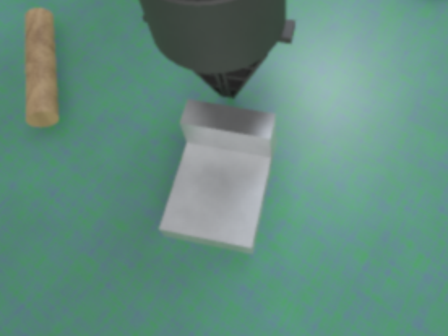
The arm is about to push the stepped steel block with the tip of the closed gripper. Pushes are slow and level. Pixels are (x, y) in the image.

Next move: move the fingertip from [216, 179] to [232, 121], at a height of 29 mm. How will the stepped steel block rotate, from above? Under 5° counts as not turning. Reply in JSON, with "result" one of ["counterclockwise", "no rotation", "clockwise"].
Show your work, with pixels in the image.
In the image, it goes mostly up.
The center of mass is at [224, 166]. Projected to the push's height, it's at [222, 158].
The push's line passes through the center of mass.
Pushing up, through the center of mass, slides it with almost no turn.
Answer: {"result": "no rotation"}
